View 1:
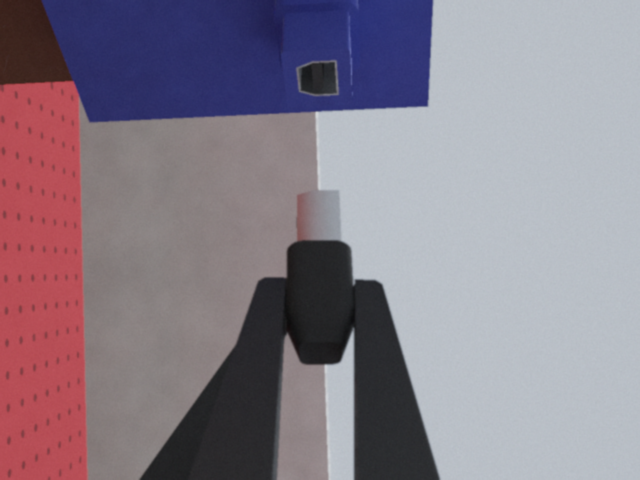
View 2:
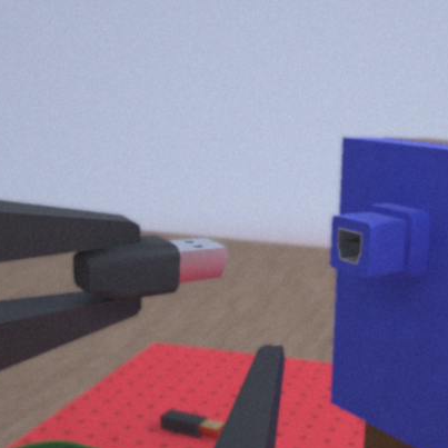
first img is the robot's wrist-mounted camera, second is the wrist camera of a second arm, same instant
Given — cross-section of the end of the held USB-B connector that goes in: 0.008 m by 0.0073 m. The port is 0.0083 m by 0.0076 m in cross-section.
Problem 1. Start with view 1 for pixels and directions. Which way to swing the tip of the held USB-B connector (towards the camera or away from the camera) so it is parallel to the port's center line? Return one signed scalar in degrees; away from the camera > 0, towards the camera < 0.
2
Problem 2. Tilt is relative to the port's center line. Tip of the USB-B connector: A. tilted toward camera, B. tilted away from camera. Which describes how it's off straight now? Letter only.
A
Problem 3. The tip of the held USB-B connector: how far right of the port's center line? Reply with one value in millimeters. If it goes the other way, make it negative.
0.4
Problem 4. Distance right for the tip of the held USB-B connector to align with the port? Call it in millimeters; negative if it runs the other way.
-0.4
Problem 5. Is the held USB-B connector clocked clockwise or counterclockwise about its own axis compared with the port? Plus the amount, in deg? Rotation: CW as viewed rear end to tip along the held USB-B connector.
clockwise, 5°
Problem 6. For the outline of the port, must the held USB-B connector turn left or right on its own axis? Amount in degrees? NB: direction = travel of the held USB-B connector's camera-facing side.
left, 5°
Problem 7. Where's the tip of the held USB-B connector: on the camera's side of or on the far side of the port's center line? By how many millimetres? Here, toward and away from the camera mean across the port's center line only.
camera's side, 2.8 mm
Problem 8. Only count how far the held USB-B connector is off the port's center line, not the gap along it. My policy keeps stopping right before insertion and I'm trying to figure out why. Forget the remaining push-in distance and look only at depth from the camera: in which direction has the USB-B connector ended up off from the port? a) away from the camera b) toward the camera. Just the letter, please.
b
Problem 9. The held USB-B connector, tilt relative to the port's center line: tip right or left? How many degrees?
left, 1°
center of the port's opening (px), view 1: [317, 78]
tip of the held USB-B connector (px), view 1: [317, 204]
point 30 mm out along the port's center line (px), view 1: [316, 183]
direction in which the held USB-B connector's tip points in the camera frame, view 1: [-0.02, -0.79, 0.61]
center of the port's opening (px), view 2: [349, 246]
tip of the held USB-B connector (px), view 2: [215, 258]
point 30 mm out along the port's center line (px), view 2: [251, 259]
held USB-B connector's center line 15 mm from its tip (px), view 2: [153, 265]
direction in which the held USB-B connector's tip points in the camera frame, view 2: [0.69, -0.16, 0.71]
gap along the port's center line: 37.5 mm
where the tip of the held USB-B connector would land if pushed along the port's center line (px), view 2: [342, 242]
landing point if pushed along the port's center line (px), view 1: [319, 68]
